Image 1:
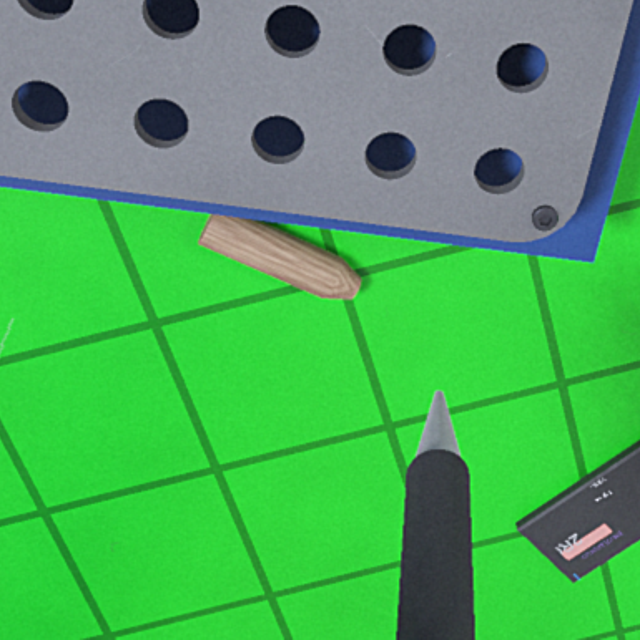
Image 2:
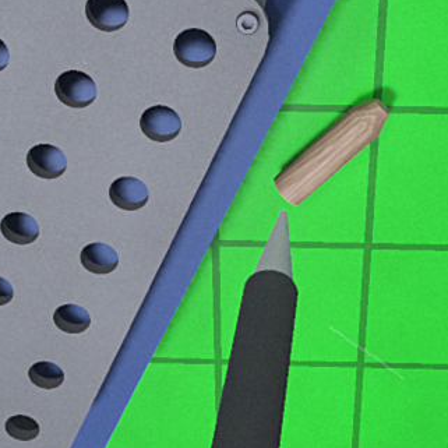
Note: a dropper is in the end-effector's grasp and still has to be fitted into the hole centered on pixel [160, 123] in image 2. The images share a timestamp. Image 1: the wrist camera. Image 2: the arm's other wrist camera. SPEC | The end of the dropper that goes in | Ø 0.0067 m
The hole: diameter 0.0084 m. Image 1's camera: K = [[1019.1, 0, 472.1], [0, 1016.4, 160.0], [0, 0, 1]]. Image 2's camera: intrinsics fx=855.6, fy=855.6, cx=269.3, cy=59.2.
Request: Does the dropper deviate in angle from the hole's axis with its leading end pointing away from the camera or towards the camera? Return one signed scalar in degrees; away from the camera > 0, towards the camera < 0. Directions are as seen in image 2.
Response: -4

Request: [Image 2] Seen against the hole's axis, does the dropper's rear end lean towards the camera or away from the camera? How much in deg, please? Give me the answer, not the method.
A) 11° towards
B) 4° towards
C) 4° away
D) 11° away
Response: C

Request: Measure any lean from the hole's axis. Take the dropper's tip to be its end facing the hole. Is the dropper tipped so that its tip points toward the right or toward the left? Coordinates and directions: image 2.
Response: Its tip points toward the right.

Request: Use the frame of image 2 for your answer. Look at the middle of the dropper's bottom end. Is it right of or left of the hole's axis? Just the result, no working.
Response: Right
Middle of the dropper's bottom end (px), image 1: (439, 394)
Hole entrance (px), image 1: (390, 156)
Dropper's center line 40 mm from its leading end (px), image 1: (436, 598)
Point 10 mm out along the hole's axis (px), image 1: (392, 181)
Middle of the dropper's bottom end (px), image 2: (283, 213)
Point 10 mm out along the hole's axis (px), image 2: (153, 148)
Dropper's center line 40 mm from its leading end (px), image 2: (252, 406)
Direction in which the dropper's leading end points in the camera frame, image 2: [0.11, -0.44, 0.89]
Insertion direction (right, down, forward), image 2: [0.02, -0.39, 0.92]
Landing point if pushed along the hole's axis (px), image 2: (284, 126)
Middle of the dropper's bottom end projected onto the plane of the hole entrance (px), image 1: (427, 284)
